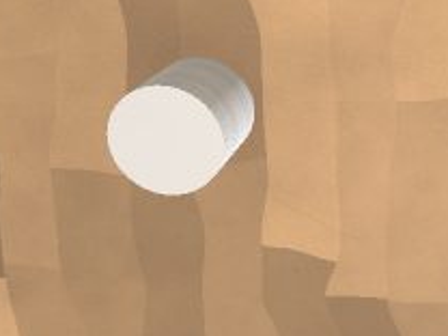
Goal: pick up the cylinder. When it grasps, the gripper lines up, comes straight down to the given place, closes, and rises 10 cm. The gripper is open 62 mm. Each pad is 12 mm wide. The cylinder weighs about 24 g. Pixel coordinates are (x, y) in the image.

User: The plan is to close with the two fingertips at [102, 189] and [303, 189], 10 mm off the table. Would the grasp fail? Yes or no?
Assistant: Yes
